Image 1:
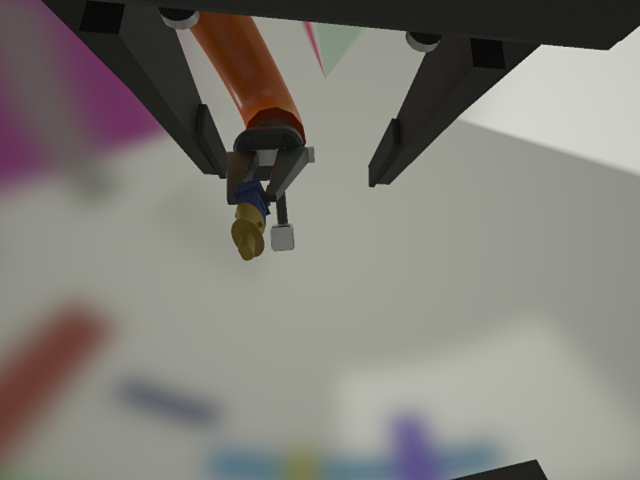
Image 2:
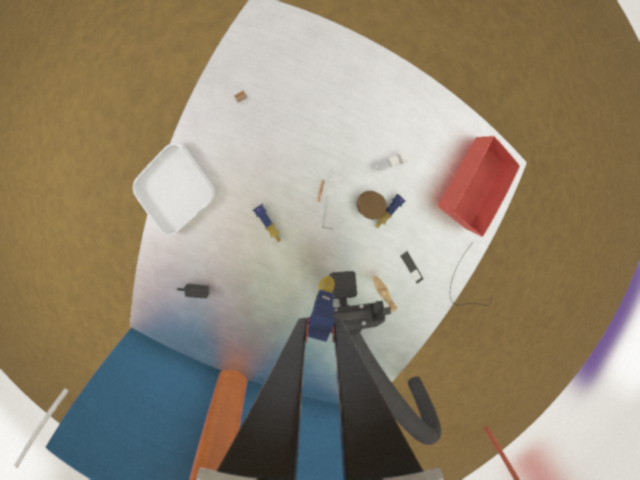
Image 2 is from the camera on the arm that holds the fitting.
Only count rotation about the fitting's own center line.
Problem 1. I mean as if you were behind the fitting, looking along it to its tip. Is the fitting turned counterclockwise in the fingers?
No
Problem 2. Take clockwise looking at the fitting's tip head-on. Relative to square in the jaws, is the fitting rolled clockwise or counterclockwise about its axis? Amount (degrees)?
Counterclockwise, 16°
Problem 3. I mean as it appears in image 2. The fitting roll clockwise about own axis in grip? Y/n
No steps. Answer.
Yes
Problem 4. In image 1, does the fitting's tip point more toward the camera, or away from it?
Toward
